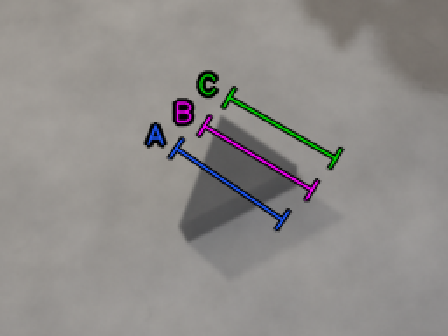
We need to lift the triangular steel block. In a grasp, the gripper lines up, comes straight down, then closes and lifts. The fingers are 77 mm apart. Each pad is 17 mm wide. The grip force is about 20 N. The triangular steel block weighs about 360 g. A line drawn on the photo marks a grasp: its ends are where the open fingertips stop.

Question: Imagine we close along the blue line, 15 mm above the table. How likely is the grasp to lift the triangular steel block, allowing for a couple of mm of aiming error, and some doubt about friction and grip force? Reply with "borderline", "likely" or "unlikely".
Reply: likely
